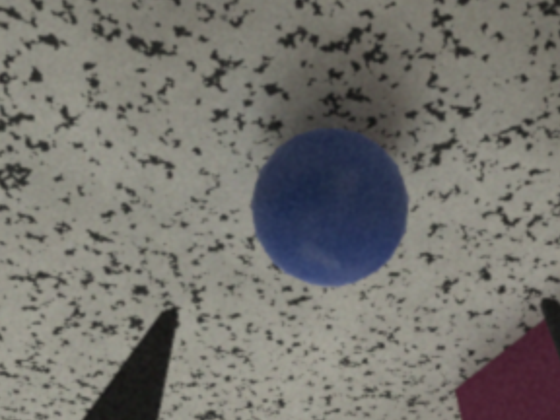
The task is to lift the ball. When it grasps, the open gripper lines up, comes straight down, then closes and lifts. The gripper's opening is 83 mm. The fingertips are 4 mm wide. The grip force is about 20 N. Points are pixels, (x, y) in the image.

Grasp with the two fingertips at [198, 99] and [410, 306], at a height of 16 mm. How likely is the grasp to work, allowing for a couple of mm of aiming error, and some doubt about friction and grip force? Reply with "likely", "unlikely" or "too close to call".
likely
